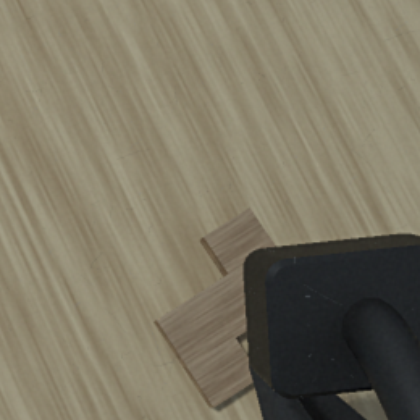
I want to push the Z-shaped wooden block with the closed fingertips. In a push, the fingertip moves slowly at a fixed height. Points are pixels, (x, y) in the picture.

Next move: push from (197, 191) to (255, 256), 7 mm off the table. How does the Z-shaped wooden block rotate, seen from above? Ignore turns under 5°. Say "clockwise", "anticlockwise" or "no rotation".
clockwise
